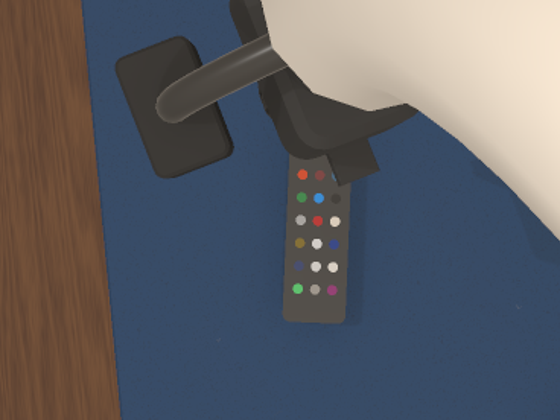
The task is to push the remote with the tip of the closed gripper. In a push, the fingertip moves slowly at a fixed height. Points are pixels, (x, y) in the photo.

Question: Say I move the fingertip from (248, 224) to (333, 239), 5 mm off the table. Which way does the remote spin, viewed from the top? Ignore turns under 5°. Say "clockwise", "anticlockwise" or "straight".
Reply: anticlockwise
